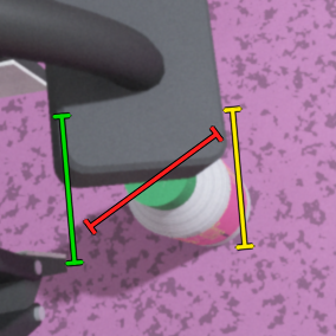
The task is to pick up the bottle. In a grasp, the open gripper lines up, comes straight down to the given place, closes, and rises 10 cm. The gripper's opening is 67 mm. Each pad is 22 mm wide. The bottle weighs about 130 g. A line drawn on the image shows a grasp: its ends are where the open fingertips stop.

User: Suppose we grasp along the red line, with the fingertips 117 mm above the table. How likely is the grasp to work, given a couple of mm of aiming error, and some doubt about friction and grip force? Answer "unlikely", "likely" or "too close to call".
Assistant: likely
